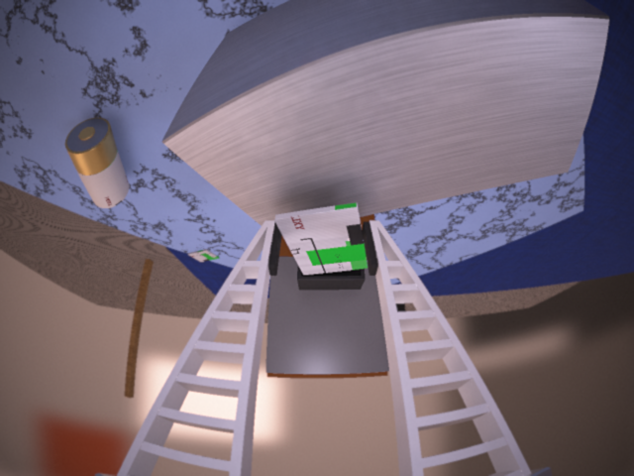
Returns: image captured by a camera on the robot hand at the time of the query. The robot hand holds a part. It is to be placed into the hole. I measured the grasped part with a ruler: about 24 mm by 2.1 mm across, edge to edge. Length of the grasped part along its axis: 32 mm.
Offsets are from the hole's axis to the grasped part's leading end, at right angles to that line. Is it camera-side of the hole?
Yes.

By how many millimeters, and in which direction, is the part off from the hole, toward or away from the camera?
3 mm toward the camera

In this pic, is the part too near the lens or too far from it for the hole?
Too near

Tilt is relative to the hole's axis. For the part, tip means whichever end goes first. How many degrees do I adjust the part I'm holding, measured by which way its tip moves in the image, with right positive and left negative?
-15°

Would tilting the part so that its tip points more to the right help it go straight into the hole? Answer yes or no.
no

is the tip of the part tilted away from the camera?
no

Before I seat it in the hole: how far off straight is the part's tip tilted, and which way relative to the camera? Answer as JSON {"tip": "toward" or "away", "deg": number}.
{"tip": "toward", "deg": 8}

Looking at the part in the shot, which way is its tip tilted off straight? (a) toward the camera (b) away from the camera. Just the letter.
a

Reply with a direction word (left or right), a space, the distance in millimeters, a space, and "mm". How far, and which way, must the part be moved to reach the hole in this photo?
left 1 mm
